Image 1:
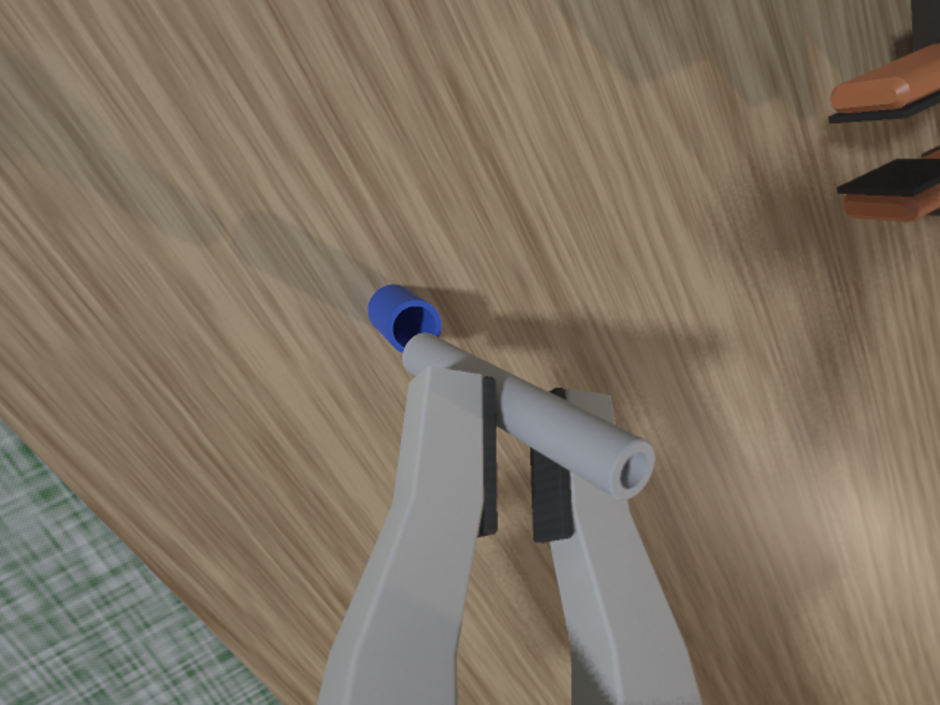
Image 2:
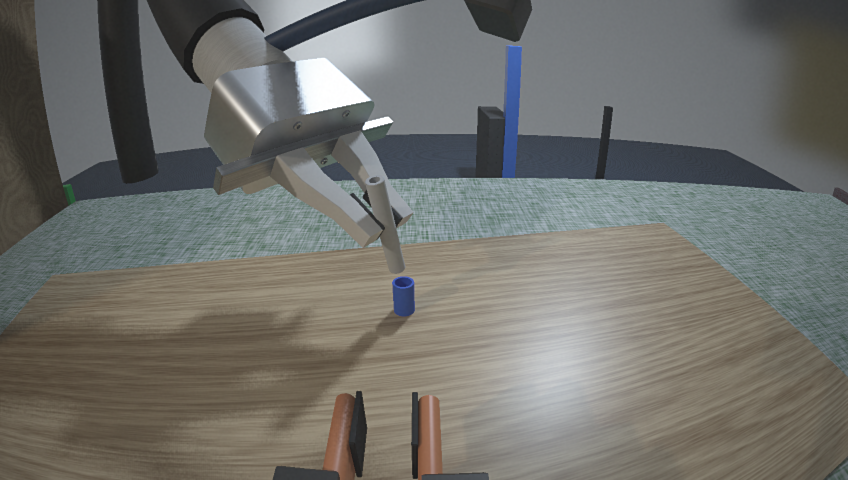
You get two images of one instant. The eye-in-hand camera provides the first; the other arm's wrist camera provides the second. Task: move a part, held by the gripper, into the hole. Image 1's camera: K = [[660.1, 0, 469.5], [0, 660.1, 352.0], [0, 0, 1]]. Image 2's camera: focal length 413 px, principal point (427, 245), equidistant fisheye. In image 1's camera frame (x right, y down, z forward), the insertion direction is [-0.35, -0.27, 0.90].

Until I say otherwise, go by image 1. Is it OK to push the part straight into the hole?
No. Swing the part's tail end 14.7° to the left and 3.1° toward the top of the picture, pivoting on its tip. Shift the part 1 mm to the right and 4 mm toward the top of the picture. Then slide it straight in.
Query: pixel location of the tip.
(422, 354)
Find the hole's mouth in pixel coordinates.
(414, 327)
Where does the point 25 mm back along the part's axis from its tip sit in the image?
(495, 395)
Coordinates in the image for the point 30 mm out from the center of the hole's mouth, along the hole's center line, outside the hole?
(462, 367)
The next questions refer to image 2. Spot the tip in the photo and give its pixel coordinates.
(397, 267)
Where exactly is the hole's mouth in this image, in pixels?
(403, 282)
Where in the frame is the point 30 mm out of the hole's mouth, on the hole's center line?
(401, 233)
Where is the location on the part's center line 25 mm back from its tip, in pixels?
(387, 232)
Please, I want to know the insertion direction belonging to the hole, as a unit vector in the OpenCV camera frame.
[0.00, 0.88, 0.47]
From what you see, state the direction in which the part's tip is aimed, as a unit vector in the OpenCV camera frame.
[0.14, 0.75, 0.65]
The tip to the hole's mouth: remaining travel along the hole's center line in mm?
8 mm
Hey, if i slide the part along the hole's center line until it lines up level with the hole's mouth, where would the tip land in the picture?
(397, 280)
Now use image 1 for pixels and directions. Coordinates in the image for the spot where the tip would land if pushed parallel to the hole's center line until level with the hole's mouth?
(411, 344)
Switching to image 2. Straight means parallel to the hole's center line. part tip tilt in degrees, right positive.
8.7
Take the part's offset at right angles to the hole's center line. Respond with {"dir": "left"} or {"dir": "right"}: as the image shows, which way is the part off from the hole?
{"dir": "left"}
